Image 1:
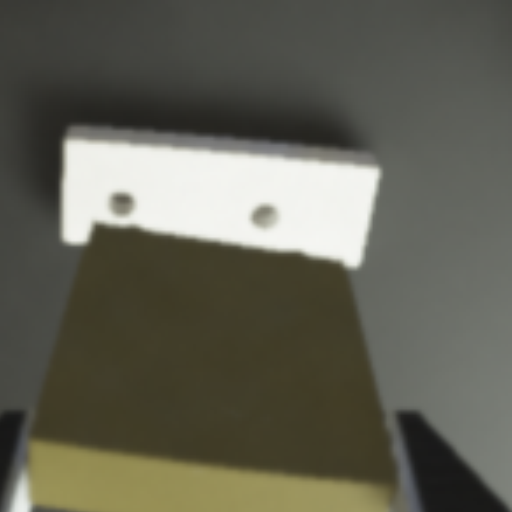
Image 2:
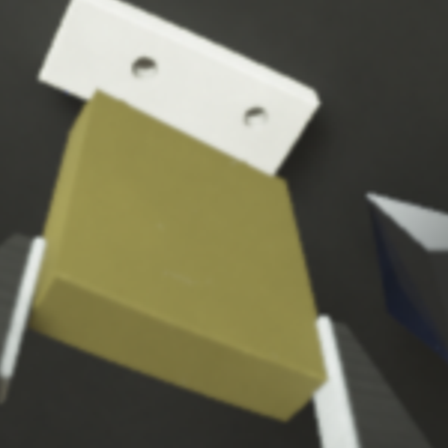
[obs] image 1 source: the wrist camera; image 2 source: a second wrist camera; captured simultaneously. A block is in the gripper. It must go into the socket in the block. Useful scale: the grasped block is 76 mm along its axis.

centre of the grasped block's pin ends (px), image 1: (214, 248)
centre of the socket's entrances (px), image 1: (193, 210)
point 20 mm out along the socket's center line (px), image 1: (191, 249)
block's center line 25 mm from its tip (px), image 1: (213, 309)
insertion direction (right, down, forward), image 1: [0.00, -0.49, 0.87]
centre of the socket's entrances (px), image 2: (201, 93)
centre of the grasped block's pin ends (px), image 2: (180, 139)
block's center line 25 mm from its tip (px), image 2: (180, 193)
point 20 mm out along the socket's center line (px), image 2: (203, 125)
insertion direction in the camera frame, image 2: [0.00, -0.49, 0.87]
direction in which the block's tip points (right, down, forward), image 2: [-0.01, -0.50, 0.87]
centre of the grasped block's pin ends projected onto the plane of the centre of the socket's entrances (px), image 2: (180, 97)
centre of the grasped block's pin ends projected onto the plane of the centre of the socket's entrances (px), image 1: (214, 198)

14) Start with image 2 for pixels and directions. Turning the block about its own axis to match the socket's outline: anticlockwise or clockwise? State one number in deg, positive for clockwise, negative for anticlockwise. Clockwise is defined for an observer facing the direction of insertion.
-4

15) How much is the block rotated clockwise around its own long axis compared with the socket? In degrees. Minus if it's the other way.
4

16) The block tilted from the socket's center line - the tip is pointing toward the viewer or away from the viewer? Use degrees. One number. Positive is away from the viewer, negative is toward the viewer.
-1

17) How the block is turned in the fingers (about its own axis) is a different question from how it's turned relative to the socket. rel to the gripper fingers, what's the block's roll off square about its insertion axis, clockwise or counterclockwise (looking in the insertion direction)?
clockwise

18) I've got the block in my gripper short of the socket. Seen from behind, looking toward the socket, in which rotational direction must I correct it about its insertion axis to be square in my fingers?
Counter-clockwise

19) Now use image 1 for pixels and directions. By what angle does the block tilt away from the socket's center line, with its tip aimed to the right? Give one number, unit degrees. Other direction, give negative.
1
